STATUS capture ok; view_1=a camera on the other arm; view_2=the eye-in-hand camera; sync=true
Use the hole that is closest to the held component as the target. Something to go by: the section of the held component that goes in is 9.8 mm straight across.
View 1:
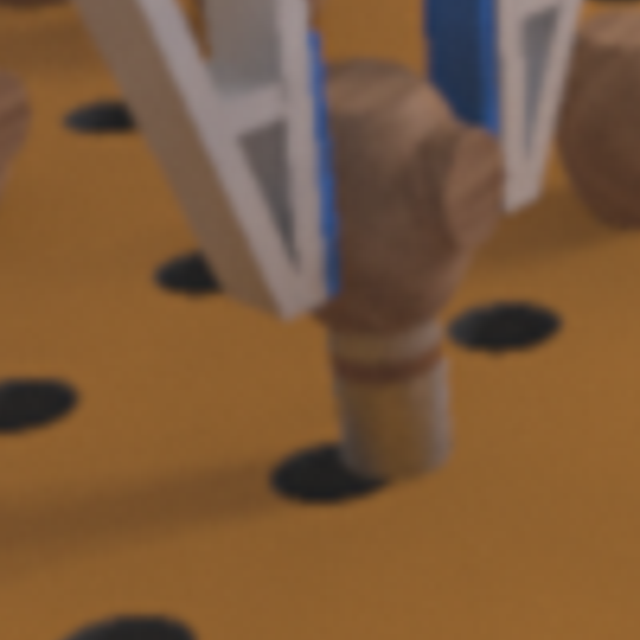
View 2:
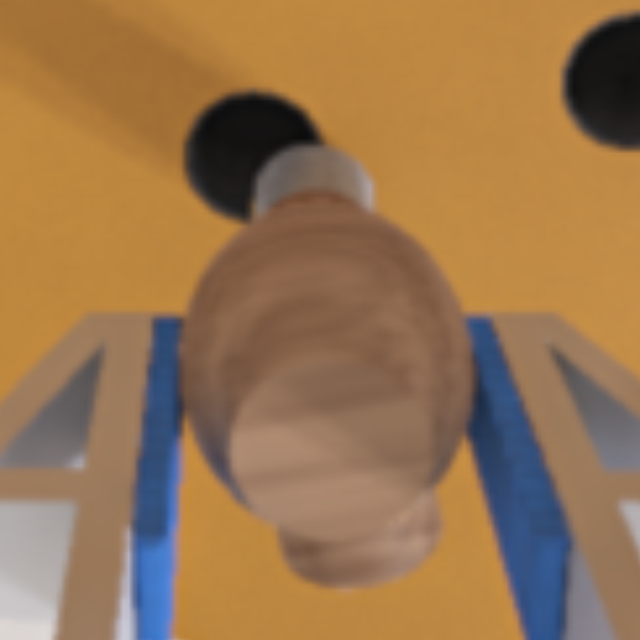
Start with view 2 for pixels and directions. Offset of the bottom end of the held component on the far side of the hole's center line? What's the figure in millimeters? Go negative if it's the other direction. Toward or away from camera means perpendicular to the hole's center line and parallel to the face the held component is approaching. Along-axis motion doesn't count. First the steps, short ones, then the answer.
View 2: tip at (313, 199), hole at (254, 157)
View 1: tip at (398, 454), hole at (334, 472)
Let g be the gap along the axis, d the offset away from view 2's camera, and s the offset to the right in view 2
s ≈ 4.6 mm
In view 2 it looks 3.3 mm out along the axis: 0.34 g + 0.94 d - 0.05 s = 3.3
In view 1 it looks 0.9 mm out along the axis: 0.87 g - 0.35 d + 0.35 s = 0.9
Solving: g = 0.6 mm, d = 3.5 mm
Answer: +3.5
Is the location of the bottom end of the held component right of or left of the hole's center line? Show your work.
Tip at (313, 199), hole at (254, 157)
Gap along the axis ≈ 0.6 mm
Pushed straight in, it lands at (313, 196)
Its miss has a component of 56.8 px right
Scale that way ≈ 12.36 px/mm
Offset = 56.8 / 12.36 = 4.6 mm
Answer: right
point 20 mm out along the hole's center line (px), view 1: (306, 274)
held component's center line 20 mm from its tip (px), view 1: (374, 259)
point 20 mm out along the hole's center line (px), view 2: (254, 260)
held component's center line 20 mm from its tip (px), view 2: (321, 314)
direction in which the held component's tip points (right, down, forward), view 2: [0.06, -0.23, 0.97]
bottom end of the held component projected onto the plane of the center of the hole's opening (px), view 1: (399, 460)
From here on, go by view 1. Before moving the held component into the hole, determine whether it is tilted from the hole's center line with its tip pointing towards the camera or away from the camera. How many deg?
1° away
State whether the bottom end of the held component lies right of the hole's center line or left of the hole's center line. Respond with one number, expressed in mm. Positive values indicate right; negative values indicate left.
+5.8
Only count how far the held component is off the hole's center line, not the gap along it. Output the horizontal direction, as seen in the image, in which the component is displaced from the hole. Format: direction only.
right
